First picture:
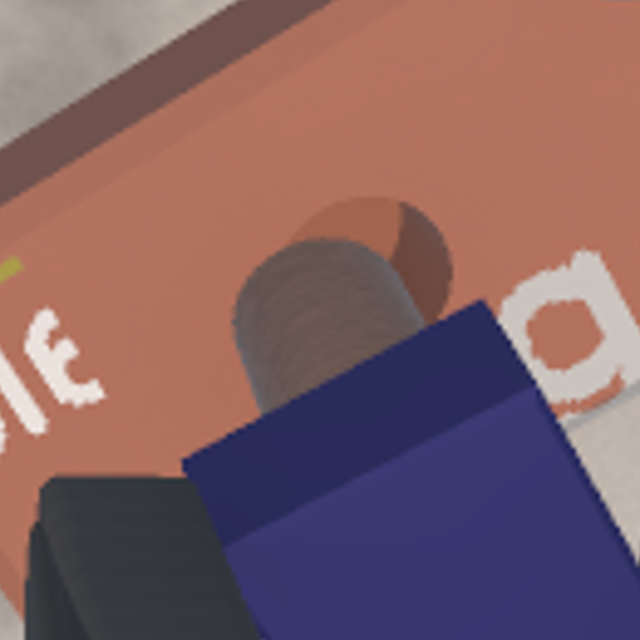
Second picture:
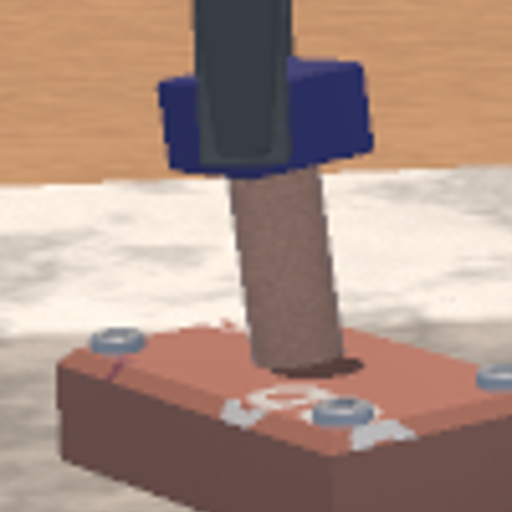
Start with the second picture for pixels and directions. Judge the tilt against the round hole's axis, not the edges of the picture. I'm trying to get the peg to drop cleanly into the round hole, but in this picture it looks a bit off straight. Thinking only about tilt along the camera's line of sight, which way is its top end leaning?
Away from the camera
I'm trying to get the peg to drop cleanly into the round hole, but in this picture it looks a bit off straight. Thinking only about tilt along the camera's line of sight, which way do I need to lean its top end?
Toward the camera
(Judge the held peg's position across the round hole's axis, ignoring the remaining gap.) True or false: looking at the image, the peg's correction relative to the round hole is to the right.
True
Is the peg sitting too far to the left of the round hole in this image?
Yes
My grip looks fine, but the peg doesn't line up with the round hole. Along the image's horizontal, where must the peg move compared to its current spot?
To the right of it.
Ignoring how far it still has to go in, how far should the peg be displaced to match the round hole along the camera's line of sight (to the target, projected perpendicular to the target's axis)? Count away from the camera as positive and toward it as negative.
-2.7 mm
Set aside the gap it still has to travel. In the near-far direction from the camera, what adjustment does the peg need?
Move it nearer the camera.
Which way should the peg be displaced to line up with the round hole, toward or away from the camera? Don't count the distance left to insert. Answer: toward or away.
toward
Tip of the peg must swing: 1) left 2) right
1
